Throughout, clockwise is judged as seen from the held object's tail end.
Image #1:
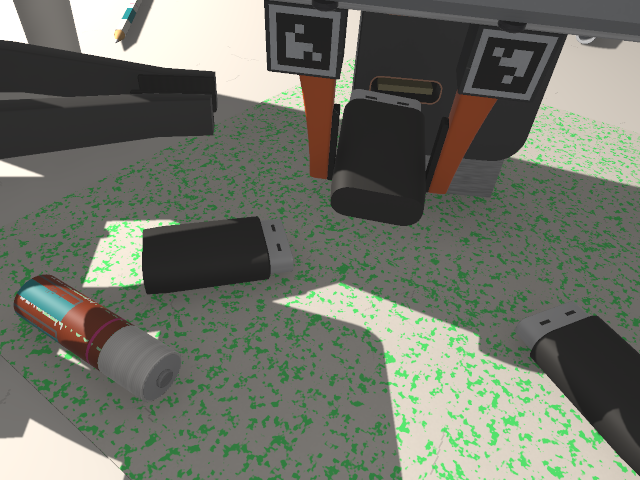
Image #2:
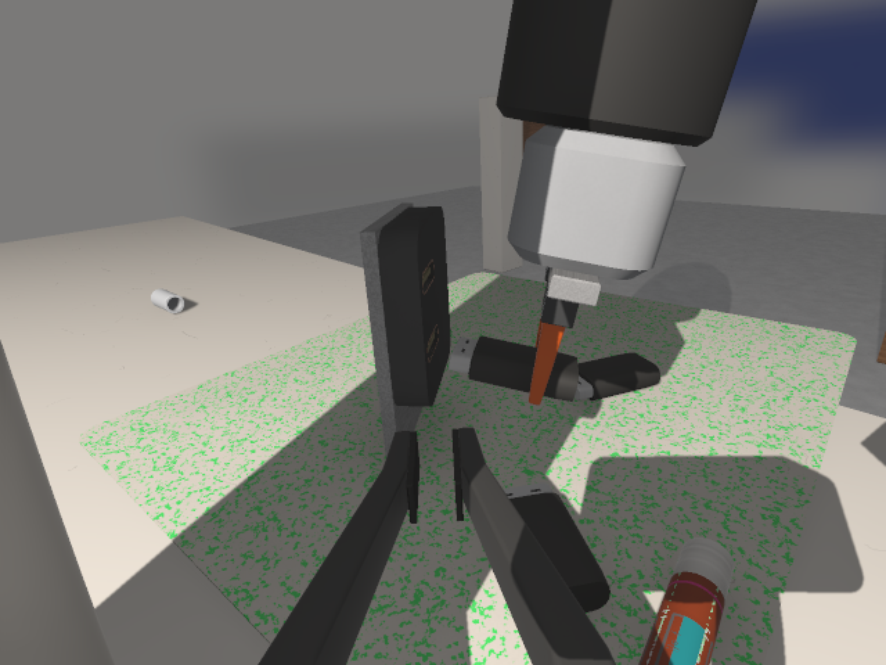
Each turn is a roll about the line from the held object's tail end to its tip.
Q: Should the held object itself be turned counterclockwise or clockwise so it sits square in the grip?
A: counterclockwise

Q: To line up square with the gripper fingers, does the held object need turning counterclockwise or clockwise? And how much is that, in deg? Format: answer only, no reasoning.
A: counterclockwise, 4 deg
